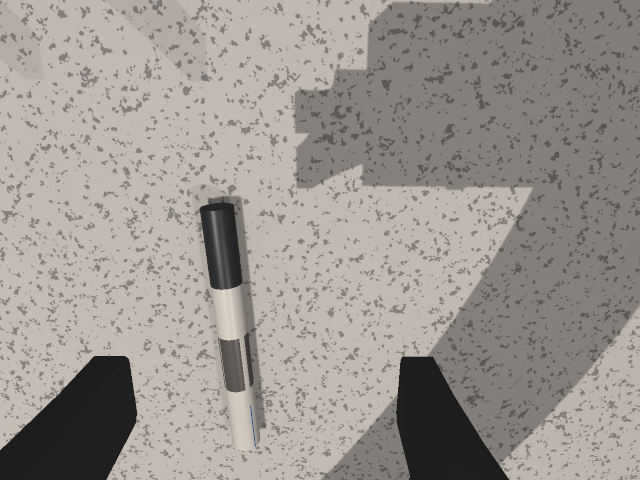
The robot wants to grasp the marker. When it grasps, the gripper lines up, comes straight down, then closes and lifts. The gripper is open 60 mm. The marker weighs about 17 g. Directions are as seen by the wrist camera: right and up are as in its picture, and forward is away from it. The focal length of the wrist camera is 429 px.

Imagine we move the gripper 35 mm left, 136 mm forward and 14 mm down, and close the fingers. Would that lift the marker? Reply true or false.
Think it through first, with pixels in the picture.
Open fingertips: [177, 326] and [288, 326]
Their height above the table: 2 mm
Way in: clear.
The fingers overlap it by 14 mm from their tips.
Width at the pads: 16 mm
Once gripped, the pads press on it head-on.
Weight: about 17 g
Center of mass: [233, 334], 1 mm horizontally from the middle of where it's gripped
The pads can hold that.
Answer: true

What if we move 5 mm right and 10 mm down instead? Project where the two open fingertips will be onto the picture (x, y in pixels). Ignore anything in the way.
[153, 429] and [418, 428]

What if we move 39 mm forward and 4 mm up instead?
[187, 330] and [375, 330]
